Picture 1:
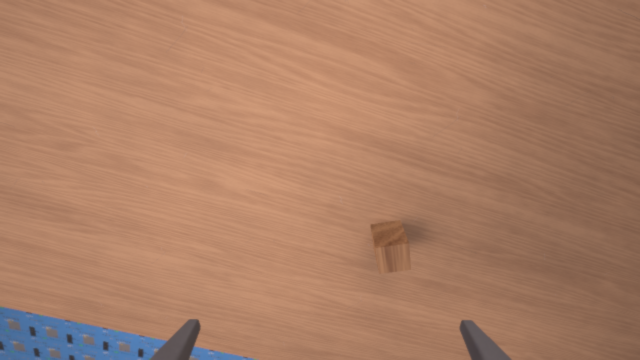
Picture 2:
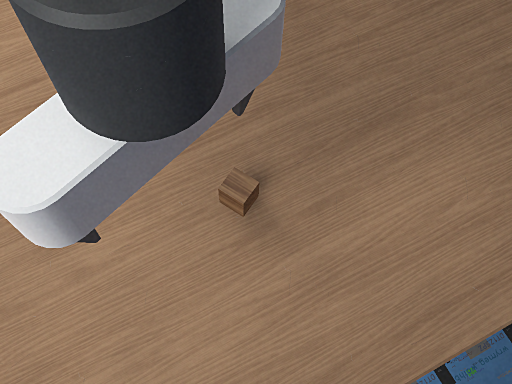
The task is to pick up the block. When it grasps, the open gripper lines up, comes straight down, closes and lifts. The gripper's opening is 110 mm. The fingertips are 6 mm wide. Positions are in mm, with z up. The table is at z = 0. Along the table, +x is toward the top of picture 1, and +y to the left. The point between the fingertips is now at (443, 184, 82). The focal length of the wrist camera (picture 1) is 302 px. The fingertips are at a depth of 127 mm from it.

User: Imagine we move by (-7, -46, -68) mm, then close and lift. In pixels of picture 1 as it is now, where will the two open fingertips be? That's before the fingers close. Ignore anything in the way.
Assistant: (313, 238) and (489, 238)

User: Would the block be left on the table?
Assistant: No.

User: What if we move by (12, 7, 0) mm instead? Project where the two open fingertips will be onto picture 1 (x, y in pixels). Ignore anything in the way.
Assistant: (177, 304) and (448, 304)

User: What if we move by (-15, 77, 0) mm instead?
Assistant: (36, 342) and (278, 343)

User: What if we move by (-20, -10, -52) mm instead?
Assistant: (252, 270) and (435, 270)
